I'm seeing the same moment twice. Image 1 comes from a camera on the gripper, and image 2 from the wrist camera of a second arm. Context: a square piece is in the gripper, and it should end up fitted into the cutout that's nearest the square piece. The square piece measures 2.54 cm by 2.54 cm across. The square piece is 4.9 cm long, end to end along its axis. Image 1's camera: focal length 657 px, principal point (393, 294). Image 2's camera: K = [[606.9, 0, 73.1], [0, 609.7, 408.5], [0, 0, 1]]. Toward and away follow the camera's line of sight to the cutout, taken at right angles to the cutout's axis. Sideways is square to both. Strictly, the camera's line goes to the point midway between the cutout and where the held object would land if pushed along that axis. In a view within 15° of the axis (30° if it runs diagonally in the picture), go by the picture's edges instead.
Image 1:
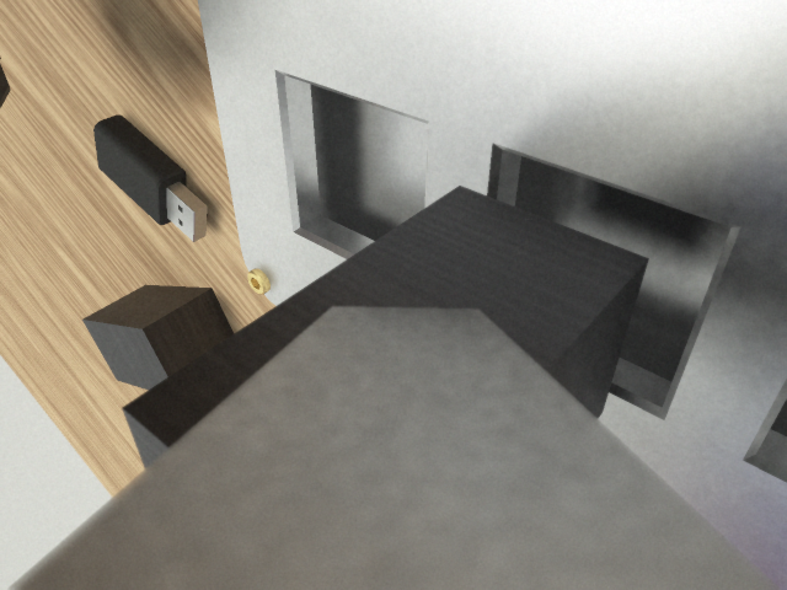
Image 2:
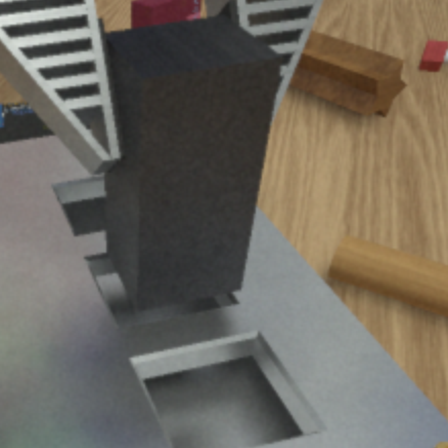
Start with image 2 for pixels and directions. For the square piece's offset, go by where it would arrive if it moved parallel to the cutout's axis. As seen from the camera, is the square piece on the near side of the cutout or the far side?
near
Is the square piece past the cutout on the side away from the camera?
No
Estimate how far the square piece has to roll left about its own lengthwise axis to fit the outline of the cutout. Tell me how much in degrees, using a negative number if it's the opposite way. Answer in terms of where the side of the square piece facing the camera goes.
0
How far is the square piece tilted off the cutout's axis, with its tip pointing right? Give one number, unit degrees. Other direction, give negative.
0
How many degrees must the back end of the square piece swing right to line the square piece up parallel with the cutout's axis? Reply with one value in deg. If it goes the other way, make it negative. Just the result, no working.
0
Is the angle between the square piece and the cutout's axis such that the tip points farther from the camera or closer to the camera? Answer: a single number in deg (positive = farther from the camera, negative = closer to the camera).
0
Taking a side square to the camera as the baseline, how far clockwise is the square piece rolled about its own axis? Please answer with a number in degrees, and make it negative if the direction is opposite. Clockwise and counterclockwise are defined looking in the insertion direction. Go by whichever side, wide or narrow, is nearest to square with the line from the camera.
-22
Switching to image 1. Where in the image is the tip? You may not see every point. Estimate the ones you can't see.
(532, 301)
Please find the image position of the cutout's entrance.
(580, 284)
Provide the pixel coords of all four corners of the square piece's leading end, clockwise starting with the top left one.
(459, 185), (649, 258), (602, 412), (448, 331)
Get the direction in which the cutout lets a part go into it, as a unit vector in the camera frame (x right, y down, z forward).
[0.64, -0.48, 0.60]
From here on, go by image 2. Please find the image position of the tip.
(170, 269)
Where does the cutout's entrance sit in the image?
(157, 278)
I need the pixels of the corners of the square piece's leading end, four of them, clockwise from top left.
(106, 251), (200, 233), (241, 290), (136, 311)
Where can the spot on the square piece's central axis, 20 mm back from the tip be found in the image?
(176, 193)
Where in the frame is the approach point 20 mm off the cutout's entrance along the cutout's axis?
(161, 206)
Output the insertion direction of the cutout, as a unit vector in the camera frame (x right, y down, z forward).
[0.06, 0.67, 0.74]
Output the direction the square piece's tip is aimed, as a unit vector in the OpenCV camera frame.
[0.06, 0.67, 0.74]
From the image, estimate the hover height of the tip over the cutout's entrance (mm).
5.1
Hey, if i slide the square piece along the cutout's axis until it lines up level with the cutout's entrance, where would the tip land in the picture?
(169, 286)
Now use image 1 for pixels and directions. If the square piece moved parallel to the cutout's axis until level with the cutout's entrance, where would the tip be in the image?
(551, 283)
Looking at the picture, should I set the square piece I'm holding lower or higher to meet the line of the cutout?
lower
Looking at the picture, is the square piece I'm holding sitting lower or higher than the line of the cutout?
higher
